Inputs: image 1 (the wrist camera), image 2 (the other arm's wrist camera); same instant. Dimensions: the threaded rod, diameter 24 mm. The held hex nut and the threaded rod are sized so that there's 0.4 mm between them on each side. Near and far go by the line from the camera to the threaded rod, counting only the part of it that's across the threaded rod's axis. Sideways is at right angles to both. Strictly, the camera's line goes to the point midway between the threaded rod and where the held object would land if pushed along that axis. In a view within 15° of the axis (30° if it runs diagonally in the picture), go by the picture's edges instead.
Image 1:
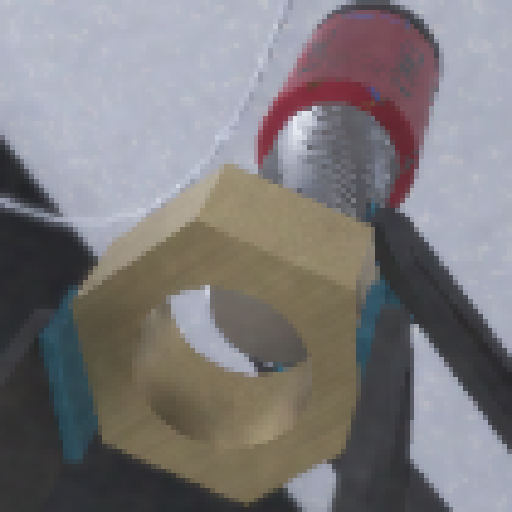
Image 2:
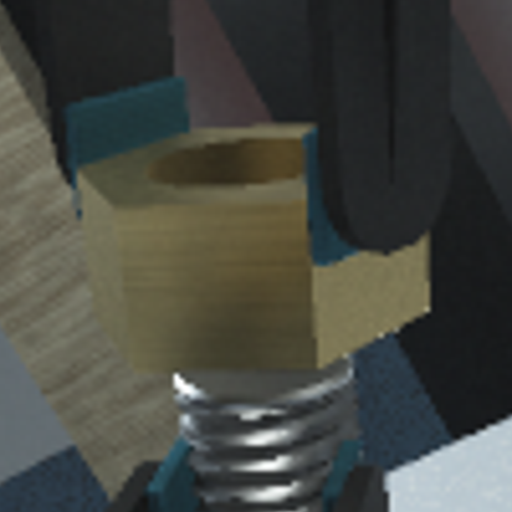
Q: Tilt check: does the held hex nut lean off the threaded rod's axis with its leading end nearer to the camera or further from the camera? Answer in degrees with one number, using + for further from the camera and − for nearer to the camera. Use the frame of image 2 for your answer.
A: +0.1
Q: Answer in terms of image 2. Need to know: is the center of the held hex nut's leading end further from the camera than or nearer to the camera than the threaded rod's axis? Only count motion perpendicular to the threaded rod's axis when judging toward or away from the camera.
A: further
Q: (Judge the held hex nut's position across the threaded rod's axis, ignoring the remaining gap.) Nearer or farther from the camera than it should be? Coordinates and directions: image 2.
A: farther
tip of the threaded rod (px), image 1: [279, 302]
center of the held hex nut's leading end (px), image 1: [250, 301]
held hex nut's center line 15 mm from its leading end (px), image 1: [229, 350]
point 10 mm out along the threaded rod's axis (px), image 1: [266, 333]
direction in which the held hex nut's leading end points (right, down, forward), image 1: [0.08, -0.47, 0.88]
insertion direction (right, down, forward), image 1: [0.08, -0.47, 0.88]
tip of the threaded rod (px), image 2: [263, 363]
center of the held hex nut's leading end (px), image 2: [258, 314]
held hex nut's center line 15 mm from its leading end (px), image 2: [248, 202]
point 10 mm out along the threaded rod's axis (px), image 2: [256, 289]
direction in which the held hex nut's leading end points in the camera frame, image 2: [0.02, 0.88, 0.47]
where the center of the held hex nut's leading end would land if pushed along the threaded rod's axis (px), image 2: [261, 351]
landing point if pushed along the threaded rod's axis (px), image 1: [257, 285]
